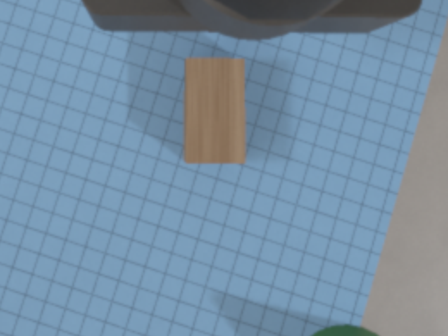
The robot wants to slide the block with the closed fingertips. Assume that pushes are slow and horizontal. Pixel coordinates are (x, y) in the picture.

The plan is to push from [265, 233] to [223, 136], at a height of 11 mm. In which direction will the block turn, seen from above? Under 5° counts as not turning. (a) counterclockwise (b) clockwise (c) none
c
